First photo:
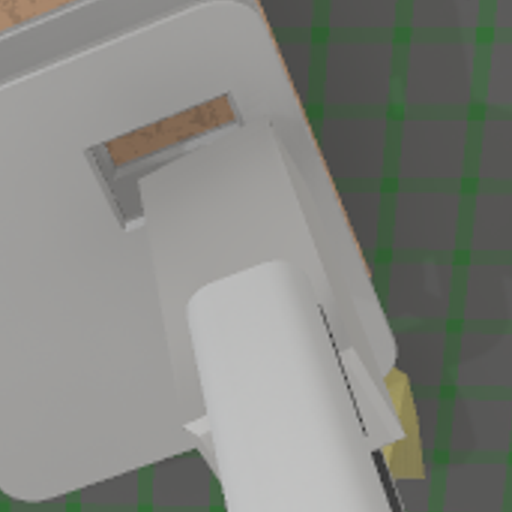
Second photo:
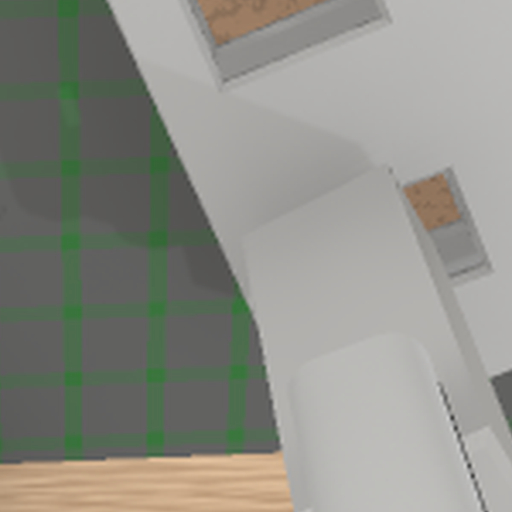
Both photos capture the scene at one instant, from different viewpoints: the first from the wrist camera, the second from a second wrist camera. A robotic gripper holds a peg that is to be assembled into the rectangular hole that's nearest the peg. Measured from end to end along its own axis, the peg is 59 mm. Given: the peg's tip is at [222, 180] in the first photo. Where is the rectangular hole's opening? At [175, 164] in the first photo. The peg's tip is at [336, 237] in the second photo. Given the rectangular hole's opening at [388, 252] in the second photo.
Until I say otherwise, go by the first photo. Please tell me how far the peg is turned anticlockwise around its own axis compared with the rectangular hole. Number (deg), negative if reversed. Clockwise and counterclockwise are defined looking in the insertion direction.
6
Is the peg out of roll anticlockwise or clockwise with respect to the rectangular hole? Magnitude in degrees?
anticlockwise, 6 deg
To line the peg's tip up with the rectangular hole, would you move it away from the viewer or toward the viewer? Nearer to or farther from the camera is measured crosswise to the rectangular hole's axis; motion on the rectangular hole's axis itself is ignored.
toward
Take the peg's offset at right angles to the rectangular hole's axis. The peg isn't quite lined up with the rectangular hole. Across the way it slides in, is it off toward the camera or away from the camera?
away
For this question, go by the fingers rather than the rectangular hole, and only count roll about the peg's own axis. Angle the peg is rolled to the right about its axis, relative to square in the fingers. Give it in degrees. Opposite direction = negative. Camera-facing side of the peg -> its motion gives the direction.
-6
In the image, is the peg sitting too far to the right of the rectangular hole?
Yes
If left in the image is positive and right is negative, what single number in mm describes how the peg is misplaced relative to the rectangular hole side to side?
-5.9 mm
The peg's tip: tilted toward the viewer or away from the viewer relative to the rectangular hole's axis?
away
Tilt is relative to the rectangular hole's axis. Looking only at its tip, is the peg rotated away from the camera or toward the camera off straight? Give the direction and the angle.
Away from the camera, 5°
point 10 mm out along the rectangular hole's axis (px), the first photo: [185, 202]
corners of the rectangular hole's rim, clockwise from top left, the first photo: [90, 152], [226, 98], [260, 175], [127, 226]
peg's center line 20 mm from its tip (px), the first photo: [243, 252]
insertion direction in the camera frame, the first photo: [-0.02, -0.50, 0.87]
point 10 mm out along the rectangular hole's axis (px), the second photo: [400, 286]
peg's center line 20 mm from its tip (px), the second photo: [361, 319]
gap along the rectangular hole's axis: 0.8 mm
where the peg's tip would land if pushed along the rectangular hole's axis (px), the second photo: [336, 234]
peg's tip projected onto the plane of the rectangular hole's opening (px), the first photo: [221, 177]
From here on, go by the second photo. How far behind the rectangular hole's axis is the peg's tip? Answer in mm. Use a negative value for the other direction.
-4.6
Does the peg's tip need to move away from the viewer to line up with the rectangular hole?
yes
